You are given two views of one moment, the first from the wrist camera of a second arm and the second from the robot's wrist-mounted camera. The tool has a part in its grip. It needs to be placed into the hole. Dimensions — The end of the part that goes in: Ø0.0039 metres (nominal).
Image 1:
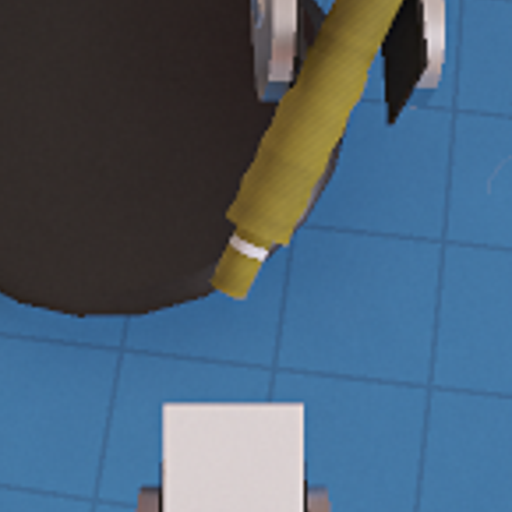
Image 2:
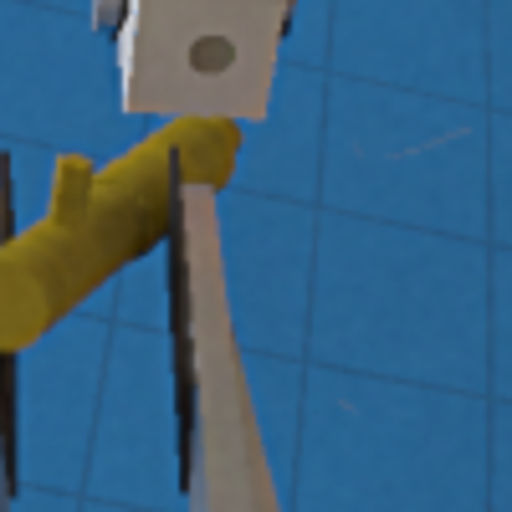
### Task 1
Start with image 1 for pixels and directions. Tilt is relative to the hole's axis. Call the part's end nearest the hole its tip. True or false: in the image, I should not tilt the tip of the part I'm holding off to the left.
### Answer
True
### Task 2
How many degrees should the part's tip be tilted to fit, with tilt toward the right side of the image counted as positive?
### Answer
25°
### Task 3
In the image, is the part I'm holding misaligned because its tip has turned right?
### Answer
No
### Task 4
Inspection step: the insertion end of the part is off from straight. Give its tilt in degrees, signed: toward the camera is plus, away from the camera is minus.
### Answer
-22°
